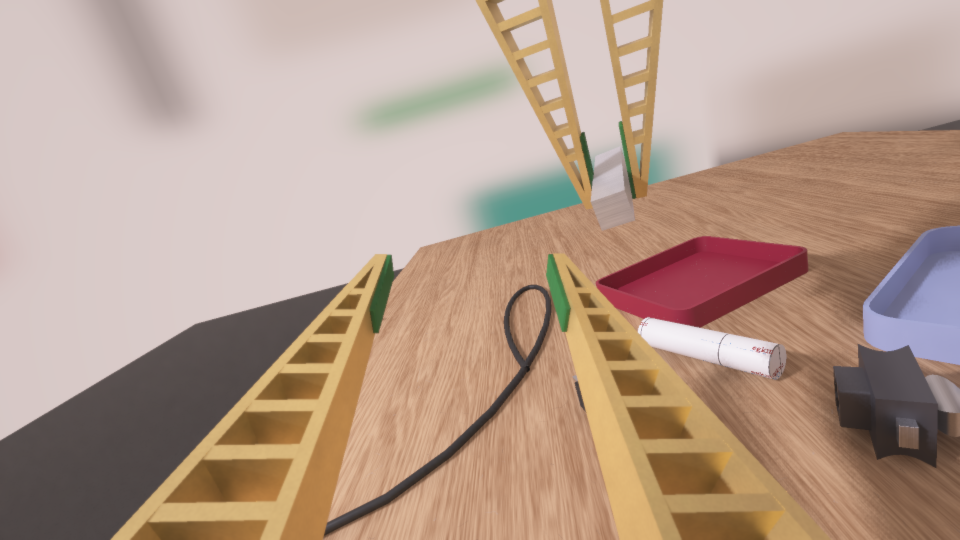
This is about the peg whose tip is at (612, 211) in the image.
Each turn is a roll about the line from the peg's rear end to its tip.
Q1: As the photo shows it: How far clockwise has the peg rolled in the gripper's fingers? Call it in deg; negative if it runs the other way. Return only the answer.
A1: -7
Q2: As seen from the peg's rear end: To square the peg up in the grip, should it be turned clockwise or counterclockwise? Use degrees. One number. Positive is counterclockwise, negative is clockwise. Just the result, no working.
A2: 7
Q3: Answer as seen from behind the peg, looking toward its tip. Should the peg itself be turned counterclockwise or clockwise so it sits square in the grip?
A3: counterclockwise
